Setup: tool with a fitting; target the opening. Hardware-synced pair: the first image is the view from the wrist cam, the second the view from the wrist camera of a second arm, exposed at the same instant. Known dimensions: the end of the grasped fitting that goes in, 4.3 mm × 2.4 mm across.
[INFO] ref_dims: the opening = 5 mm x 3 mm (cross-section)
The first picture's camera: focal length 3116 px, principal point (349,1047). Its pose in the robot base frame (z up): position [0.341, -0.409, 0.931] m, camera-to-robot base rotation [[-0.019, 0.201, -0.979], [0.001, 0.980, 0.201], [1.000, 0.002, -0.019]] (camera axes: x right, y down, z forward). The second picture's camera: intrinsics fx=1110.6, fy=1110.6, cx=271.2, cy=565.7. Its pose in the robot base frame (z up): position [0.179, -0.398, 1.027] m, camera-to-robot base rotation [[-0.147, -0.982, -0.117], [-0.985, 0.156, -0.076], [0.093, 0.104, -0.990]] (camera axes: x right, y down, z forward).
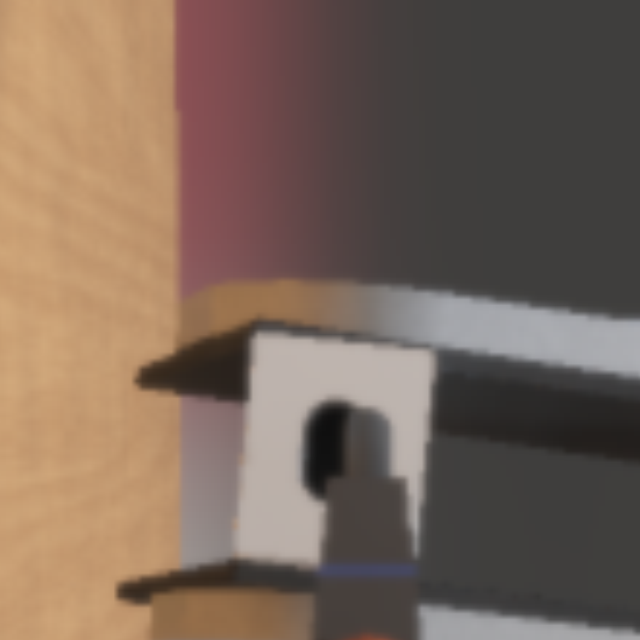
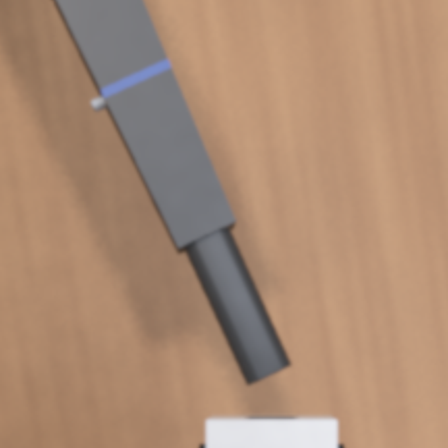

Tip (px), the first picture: (367,448)
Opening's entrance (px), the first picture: (334,451)
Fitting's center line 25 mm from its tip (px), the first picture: (366,627)
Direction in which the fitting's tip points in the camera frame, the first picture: [0.01, -0.47, 0.88]
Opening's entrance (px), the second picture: (271,417)
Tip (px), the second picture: (269,375)
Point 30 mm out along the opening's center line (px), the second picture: (271,60)
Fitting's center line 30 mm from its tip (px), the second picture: (118,44)
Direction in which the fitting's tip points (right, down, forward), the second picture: [0.42, 0.90, 0.15]
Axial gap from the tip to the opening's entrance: 4 mm
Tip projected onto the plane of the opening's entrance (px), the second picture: (269,418)
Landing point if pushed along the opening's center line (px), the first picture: (363,458)
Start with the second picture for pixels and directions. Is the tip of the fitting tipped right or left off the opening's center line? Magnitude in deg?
Right, 25°
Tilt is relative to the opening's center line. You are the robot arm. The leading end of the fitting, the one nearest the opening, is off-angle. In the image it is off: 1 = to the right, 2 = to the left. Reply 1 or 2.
1
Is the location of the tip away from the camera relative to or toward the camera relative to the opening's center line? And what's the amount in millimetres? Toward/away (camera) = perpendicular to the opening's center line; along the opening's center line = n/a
Toward, 1 mm
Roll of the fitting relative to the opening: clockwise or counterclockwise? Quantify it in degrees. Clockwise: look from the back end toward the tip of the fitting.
Counterclockwise, 6°
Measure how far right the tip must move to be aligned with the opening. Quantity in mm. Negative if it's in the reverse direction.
0
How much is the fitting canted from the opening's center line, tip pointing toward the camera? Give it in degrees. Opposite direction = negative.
+1
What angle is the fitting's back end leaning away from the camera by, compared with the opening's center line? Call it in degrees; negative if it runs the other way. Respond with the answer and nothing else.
+1
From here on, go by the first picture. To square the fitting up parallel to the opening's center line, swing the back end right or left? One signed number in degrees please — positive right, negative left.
+3
